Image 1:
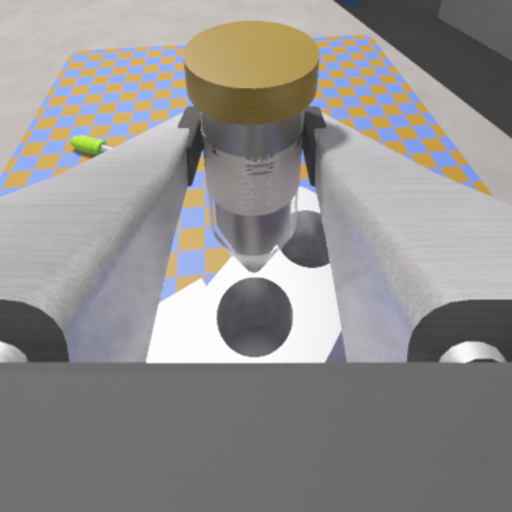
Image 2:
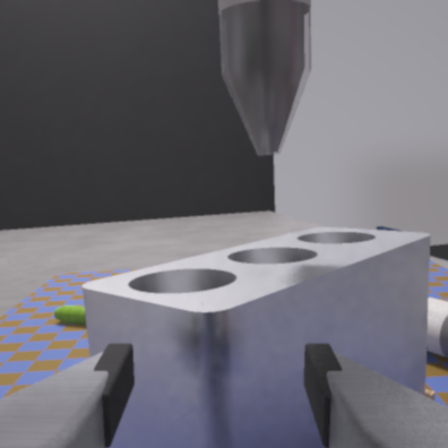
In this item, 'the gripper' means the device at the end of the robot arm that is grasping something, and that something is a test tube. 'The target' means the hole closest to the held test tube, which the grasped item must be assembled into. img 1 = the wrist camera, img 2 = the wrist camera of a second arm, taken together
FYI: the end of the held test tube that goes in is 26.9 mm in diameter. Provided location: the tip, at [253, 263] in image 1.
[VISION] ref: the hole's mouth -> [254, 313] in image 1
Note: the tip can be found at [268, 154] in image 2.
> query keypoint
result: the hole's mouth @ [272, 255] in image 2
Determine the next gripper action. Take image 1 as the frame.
It's lined up and straight, so slide it straight in.
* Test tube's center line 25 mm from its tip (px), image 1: [253, 213]
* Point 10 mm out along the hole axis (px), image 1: [254, 298]
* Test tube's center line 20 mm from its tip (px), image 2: [266, 87]
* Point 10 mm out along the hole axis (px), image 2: [271, 224]
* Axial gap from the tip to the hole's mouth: 3.17 cm
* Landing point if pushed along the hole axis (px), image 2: [271, 255]
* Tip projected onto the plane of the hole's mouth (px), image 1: [254, 315]
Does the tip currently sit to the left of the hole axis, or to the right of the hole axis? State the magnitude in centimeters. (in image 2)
0.01 cm left
